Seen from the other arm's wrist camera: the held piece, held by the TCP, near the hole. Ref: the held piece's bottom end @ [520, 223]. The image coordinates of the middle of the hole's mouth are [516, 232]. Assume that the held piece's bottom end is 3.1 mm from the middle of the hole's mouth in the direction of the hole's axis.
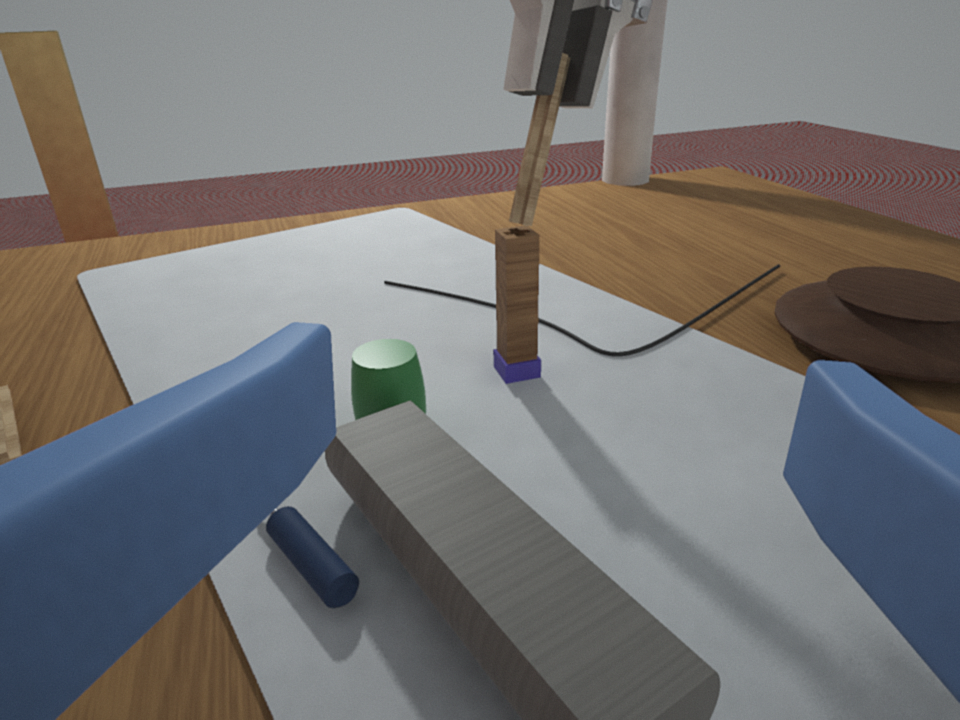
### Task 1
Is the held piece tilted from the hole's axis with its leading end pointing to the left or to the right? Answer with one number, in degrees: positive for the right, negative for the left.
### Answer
-13
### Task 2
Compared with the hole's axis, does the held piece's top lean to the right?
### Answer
yes
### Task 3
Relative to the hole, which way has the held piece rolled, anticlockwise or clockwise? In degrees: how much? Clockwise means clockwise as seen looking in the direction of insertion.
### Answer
anticlockwise, 8°
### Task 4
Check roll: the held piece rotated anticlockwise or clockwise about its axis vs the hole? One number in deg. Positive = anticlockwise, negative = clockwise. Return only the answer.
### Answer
+8
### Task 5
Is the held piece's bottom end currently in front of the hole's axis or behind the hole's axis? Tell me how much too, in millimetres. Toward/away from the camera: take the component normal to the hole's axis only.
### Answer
behind, 3 mm
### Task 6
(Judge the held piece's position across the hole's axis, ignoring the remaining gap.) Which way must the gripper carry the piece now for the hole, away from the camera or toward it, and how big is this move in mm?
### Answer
Toward the camera, 3 mm.
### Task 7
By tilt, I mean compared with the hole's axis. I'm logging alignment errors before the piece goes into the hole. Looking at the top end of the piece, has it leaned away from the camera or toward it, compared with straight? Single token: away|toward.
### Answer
away
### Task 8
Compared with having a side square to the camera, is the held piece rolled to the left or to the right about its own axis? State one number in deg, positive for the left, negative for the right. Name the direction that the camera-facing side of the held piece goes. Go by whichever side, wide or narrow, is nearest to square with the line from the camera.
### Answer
-30
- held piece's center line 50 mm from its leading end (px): [546, 108]
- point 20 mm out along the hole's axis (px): [516, 187]
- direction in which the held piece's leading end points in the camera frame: [-0.21, 0.94, 0.25]
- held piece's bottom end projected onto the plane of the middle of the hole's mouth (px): [520, 230]
